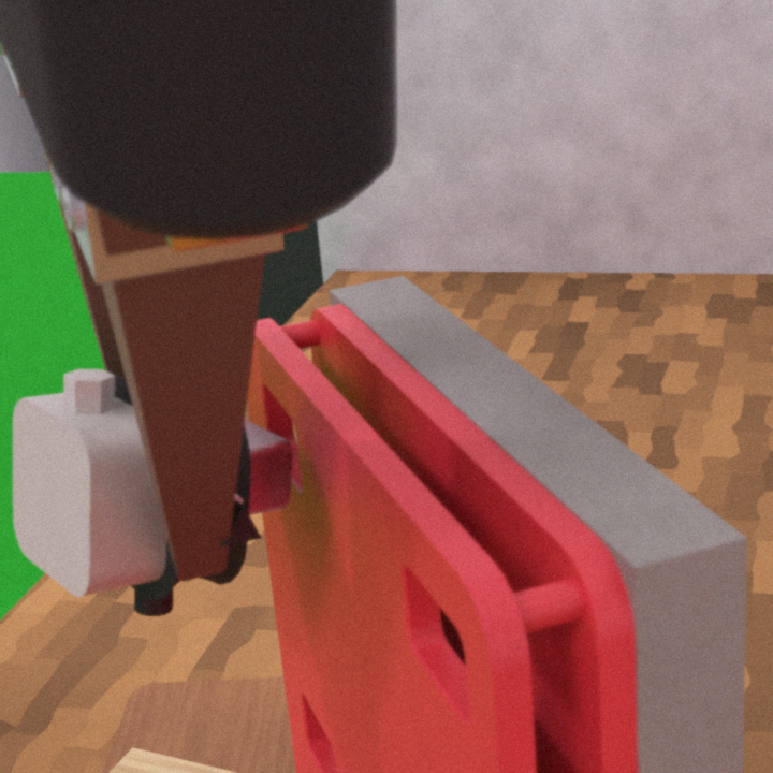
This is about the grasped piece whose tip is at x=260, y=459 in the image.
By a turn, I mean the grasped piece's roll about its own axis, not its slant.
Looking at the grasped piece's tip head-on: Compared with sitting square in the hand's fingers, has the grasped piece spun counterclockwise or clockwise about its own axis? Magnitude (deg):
16° clockwise

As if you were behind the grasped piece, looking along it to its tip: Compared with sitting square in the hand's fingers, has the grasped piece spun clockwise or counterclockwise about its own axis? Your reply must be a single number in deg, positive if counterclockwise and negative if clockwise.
16

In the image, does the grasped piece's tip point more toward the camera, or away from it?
Away

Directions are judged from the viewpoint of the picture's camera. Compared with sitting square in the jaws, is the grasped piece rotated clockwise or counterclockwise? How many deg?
16° counterclockwise

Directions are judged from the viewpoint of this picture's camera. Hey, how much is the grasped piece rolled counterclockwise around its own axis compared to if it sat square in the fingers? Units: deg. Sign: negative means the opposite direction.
16
